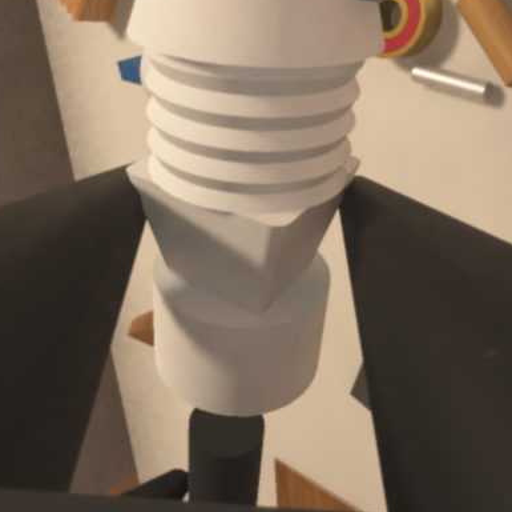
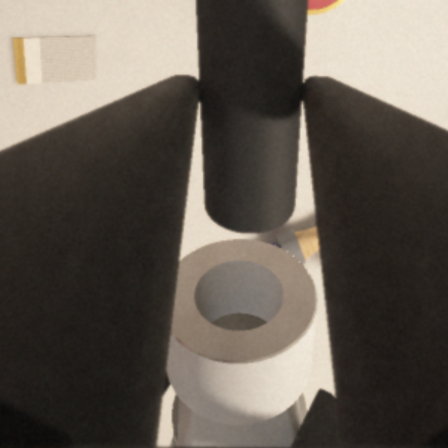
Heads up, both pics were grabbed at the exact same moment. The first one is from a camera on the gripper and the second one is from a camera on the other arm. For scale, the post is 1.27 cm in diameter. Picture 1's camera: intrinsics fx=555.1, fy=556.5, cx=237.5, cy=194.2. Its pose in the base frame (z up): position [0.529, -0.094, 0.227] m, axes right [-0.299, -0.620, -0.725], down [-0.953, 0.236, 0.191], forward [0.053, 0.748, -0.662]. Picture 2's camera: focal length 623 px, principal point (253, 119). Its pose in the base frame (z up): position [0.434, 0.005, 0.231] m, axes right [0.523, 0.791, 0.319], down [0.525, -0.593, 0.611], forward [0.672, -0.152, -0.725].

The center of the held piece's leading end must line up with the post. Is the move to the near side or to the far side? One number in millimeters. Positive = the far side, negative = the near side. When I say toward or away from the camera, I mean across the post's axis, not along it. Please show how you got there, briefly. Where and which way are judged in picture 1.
Picture 1: leading end at (236, 351), post at (226, 423)
Picture 2: leading end at (239, 293), post at (249, 201)
Let g be the gap along the axis, d the offset away from picture 1's camera, and s the offset to the right in picture 1
s ≈ 0.9 mm
In picture 1 it looks 10.0 mm out along the axis: 0.64 g + 0.77 d - 0.01 s = 10.0
In picture 2 it looks 13.9 mm out along the axis: 0.76 g - 0.59 d - 0.29 s = 13.9
Solving: g = 17.5 mm, d = -1.5 mm
Answer: 1.5

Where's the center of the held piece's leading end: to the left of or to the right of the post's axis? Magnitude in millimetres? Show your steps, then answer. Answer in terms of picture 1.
Leading end at (236, 351), post at (226, 423)
Gap along the axis ≈ 17.6 mm
Pushed straight on, it lands at (231, 431)
Its miss has a component of 5.5 px right
Scale that way ≈ 6.06 px/mm
Offset = 5.5 / 6.06 = 0.9 mm
Answer: 0.9 mm right
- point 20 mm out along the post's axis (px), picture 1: (231, 331)
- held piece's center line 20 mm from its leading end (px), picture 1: (243, 237)
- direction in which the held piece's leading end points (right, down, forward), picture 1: [-0.05, 0.88, 0.47]
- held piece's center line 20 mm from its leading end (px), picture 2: (239, 373)
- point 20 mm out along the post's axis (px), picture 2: (248, 299)
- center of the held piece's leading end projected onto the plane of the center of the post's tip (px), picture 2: (238, 206)
